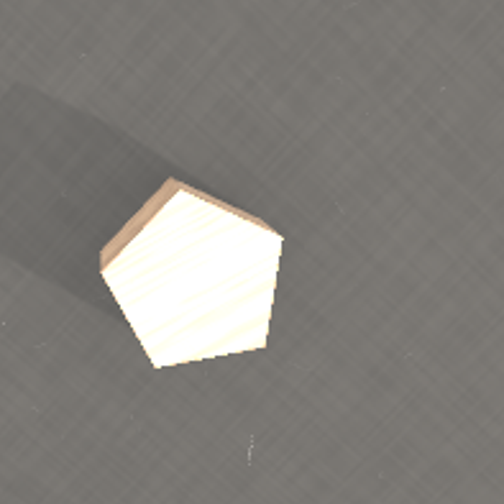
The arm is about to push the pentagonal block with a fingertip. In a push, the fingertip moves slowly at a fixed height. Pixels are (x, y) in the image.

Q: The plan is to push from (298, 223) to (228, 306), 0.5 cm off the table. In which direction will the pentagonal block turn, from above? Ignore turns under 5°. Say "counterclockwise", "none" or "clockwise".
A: clockwise
